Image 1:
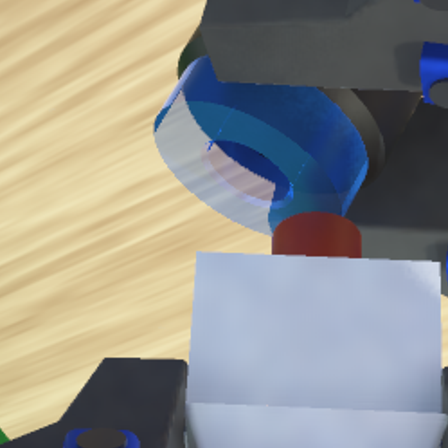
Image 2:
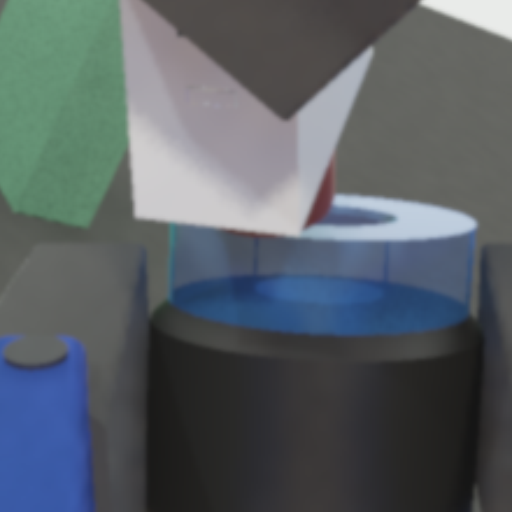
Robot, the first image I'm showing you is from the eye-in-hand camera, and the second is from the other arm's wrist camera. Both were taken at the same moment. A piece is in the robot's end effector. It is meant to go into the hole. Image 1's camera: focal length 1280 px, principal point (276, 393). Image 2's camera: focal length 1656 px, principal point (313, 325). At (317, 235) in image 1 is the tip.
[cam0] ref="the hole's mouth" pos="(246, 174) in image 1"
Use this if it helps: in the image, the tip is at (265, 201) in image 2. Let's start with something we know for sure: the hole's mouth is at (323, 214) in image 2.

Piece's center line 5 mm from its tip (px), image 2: (264, 144)
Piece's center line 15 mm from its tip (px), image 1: (314, 346)

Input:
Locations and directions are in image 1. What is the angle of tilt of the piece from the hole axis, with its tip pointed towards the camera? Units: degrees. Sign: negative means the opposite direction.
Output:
-8.2

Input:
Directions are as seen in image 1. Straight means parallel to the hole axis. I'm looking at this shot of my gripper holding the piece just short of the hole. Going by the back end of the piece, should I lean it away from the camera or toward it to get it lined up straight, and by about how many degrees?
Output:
Away from the camera, 8.2°
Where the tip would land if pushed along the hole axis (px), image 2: (263, 230)

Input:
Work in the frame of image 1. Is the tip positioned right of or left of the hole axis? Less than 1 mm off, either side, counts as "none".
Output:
Right

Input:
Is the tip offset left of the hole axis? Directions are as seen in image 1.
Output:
No

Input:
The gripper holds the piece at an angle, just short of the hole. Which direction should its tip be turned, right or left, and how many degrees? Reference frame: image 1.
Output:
Right, 22.6 degrees
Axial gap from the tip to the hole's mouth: 2.2 mm
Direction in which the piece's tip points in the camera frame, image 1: [0.04, -0.91, 0.42]
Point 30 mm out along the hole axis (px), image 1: (127, 380)
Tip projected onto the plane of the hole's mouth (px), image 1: (324, 220)

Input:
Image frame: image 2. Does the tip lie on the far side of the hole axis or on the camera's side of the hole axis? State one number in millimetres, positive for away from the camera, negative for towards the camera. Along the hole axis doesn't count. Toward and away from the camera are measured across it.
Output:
-9.9

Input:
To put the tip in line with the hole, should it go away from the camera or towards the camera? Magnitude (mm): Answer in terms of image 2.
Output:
9.9 mm away

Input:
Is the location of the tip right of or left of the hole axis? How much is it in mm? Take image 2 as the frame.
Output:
4.7 mm left
